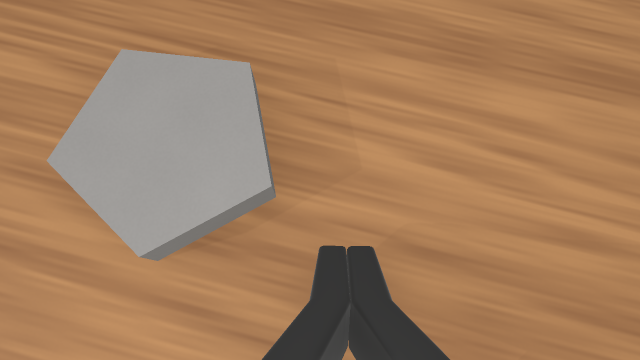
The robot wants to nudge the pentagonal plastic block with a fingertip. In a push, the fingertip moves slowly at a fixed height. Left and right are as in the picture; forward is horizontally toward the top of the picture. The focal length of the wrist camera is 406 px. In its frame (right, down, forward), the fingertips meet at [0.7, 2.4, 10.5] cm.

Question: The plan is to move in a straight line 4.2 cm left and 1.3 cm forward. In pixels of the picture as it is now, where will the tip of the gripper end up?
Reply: [186, 222]

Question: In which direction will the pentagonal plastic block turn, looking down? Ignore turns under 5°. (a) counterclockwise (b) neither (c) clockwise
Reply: c

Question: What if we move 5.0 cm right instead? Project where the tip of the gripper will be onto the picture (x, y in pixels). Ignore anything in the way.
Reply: [538, 270]

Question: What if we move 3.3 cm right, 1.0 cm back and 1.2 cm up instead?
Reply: [496, 315]
